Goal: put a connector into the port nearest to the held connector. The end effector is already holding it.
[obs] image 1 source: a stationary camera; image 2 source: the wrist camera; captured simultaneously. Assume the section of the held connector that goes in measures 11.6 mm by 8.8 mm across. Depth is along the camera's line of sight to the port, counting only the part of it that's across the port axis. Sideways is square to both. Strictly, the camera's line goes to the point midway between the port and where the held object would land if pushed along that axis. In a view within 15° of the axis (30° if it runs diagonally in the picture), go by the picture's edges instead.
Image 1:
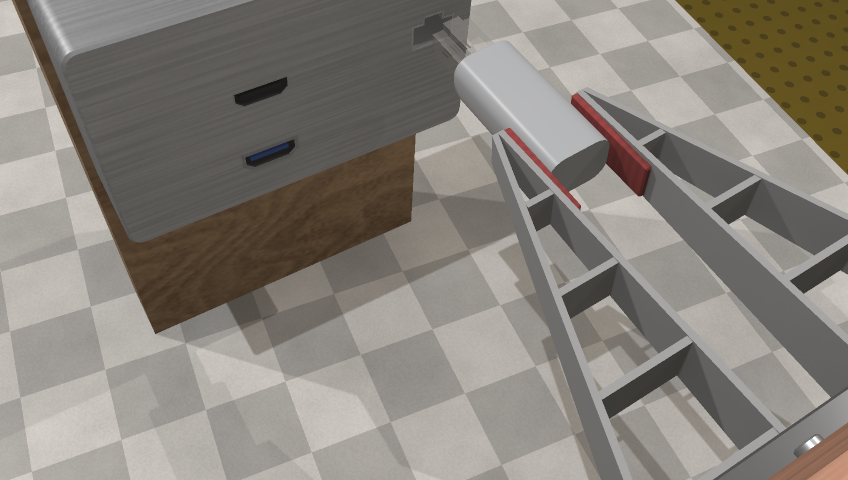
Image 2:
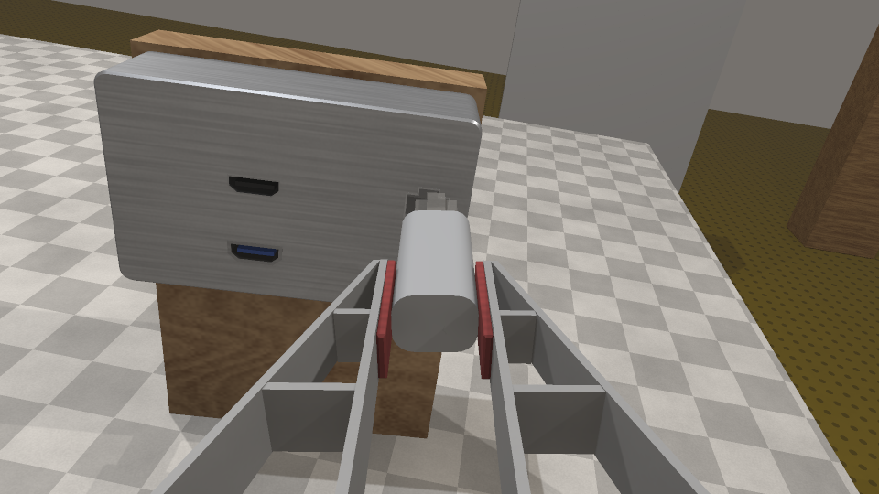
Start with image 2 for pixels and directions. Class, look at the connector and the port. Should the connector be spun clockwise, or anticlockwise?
clockwise

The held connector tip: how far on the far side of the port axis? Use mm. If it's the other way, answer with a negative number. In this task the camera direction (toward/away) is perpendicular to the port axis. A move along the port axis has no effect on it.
-1.7

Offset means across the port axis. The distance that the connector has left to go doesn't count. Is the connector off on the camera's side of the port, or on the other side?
the camera's side
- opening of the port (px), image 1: (432, 32)
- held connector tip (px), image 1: (451, 35)
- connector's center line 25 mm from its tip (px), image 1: (503, 91)
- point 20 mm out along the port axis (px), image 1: (472, 76)
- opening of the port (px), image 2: (426, 207)
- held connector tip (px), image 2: (436, 210)
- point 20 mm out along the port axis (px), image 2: (425, 239)
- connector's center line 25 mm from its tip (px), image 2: (435, 252)
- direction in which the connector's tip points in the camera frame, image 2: [0.00, -0.47, 0.88]
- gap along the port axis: 5.2 mm
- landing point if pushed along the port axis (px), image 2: (436, 202)
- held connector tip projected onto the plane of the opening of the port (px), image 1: (440, 24)
